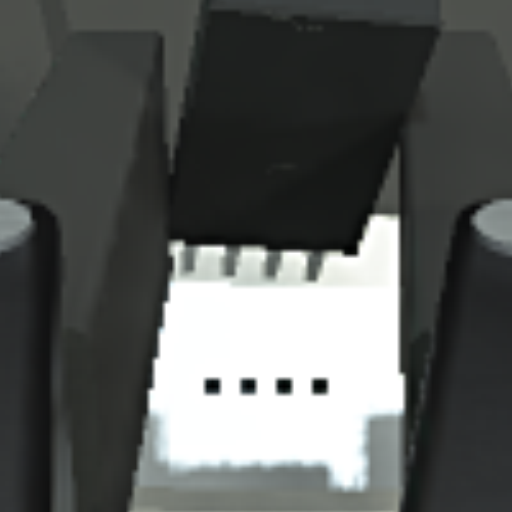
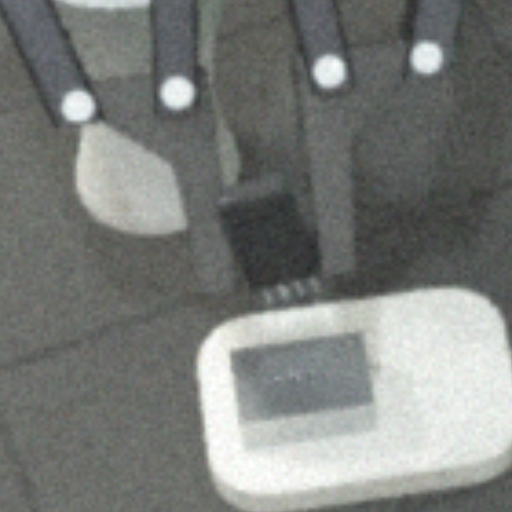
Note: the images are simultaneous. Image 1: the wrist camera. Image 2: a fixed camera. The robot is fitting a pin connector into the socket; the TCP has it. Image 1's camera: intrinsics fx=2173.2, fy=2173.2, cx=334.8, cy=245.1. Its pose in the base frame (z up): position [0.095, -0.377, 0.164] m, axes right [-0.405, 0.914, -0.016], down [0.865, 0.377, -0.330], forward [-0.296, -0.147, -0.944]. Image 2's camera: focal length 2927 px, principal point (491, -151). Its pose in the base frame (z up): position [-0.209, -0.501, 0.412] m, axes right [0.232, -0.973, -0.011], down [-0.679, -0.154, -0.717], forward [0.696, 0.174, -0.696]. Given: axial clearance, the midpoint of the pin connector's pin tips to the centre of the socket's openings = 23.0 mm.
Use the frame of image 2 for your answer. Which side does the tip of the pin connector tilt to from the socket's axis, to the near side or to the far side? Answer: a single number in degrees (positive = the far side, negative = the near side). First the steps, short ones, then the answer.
Tip at (293, 295)
30 mm back along its center line: (253, 198)
If it were straight, that would be at (282, 174)
The difference has a component of 18.8 px to the near side
At about 5.13 px/mm, that's 18.8 / 5.13 = 3.7 mm
Its upper end leans asin(3.7 / 30) = 7° that way, so its tip points to the far side
Final answer: 7
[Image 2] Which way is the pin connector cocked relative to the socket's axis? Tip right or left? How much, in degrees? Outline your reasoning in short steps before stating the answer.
Tip at (293, 295)
30 mm back along its center line: (253, 198)
If it were straight, that would be at (282, 174)
The difference has a component of 31.6 px left
At about 6.64 px/mm, that's 31.6 / 6.64 = 4.8 mm
Its upper end leans asin(4.8 / 30) = 9° that way, so its tip points right
Final answer: 9° right
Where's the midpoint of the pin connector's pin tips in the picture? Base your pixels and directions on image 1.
(248, 271)
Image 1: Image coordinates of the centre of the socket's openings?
(266, 385)
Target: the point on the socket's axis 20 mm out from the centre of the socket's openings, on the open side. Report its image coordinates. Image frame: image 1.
(251, 298)
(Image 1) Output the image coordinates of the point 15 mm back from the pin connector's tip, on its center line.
(280, 156)
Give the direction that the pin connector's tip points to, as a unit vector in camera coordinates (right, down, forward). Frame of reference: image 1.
[-0.15, 0.43, 0.89]
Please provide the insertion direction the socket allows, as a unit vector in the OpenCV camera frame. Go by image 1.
[0.02, 0.33, 0.94]
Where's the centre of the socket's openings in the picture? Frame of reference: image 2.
(301, 376)
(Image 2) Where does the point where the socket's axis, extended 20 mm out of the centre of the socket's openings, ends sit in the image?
(294, 302)
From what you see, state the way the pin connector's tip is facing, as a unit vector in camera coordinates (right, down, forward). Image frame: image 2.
[0.15, 0.60, 0.78]
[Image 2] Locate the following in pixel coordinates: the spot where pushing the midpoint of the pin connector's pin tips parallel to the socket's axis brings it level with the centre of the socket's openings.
(302, 380)
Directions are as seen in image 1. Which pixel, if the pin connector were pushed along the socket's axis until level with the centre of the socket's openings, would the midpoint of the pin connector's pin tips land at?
(266, 374)
